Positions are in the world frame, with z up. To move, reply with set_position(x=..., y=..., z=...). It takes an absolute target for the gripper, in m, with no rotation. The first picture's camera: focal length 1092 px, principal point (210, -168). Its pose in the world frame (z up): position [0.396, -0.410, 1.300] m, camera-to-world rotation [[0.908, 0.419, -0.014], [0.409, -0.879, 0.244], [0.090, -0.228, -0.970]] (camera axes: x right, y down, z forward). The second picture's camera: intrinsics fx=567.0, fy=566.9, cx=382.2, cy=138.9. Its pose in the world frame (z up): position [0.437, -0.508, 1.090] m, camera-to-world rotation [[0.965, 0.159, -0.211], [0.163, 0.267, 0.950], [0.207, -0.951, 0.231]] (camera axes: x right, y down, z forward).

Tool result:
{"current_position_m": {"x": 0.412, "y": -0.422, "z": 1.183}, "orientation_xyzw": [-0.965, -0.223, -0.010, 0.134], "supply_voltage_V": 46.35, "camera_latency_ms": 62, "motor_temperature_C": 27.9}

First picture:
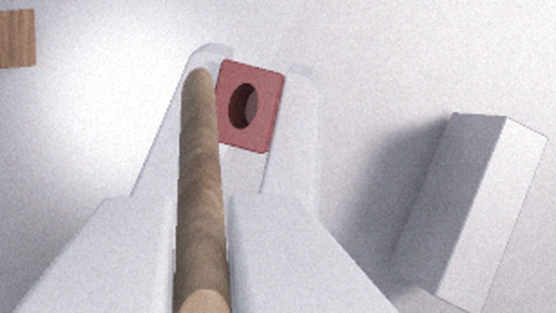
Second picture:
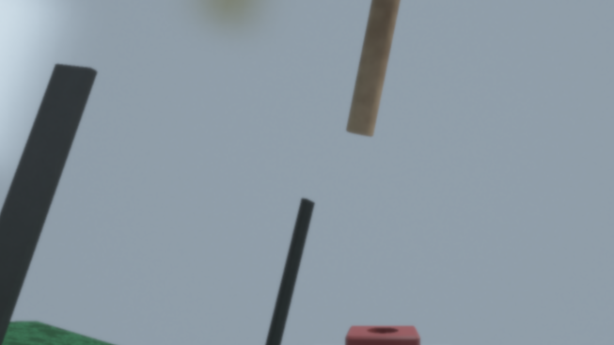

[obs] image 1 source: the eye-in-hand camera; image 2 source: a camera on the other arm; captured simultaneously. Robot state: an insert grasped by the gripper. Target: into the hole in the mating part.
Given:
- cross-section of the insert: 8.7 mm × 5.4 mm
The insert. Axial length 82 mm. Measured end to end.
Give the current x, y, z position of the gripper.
{"x": 0.412, "y": -0.422, "z": 1.183}

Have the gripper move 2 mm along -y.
set_position(x=0.412, y=-0.424, z=1.183)

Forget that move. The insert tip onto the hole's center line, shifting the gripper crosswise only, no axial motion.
set_position(x=0.416, y=-0.422, z=1.184)
